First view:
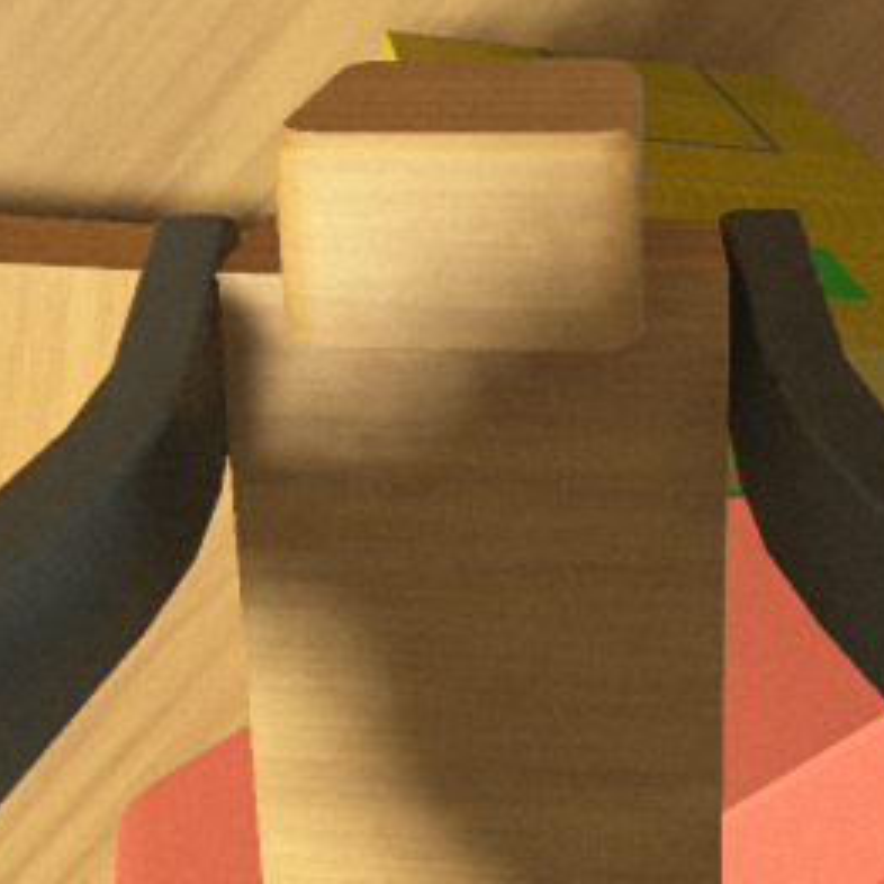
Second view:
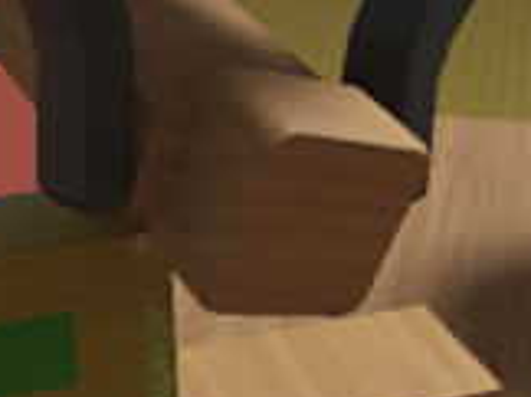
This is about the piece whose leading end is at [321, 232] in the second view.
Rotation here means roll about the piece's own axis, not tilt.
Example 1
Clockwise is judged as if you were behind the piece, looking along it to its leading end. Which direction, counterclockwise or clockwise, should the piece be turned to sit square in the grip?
Clockwise

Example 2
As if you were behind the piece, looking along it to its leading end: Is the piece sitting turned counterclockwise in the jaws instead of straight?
Yes

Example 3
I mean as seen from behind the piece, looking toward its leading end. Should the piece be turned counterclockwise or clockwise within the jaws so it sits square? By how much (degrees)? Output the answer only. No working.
Clockwise, 7 degrees

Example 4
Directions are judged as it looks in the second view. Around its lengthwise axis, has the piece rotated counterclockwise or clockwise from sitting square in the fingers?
Clockwise
